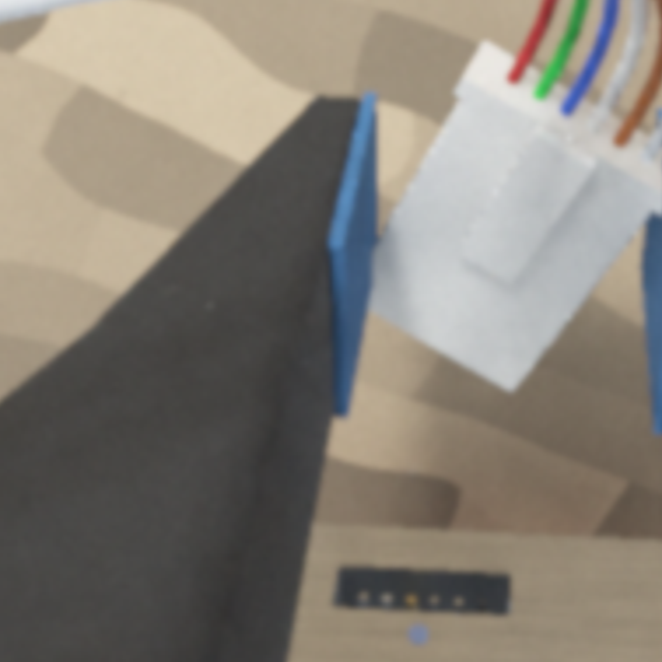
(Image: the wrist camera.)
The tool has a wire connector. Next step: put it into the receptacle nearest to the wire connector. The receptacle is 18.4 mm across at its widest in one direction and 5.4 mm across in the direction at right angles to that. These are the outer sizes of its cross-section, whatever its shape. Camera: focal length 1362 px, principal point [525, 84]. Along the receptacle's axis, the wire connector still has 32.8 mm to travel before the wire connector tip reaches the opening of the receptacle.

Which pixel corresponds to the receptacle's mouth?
[423, 590]
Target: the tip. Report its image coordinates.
[436, 327]
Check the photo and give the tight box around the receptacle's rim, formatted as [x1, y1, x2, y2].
[330, 564, 512, 616]
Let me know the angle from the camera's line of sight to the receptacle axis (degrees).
39 degrees
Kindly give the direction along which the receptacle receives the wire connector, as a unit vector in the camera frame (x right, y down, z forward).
[-0.05, 0.86, 0.51]
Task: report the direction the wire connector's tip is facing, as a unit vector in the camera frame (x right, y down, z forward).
[-0.43, 0.67, 0.61]
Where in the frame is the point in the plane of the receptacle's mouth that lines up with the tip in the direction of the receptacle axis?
[432, 565]
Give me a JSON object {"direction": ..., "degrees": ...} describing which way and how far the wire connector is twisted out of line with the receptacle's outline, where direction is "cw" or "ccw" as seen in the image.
{"direction": "cw", "degrees": 14}
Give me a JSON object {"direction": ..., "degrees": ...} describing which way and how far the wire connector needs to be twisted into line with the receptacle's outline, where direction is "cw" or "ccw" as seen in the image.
{"direction": "ccw", "degrees": 14}
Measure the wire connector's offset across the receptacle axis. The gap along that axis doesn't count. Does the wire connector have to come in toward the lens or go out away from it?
in
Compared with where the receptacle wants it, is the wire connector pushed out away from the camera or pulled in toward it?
Pushed out
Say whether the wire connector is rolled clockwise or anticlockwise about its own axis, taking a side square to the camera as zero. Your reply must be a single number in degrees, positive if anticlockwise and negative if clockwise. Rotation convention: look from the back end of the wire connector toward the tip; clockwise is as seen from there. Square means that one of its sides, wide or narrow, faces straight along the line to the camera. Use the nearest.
7
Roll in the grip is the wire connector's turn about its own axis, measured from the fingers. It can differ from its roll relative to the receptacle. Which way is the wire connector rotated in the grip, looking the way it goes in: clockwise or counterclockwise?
clockwise
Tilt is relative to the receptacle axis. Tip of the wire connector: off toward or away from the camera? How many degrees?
Away, 12°
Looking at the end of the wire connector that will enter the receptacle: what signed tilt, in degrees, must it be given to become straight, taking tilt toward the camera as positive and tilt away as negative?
12°
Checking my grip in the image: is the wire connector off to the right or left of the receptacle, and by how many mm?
Right, 1 mm
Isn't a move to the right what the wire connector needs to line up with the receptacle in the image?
No
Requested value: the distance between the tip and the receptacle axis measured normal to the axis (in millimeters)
3 mm
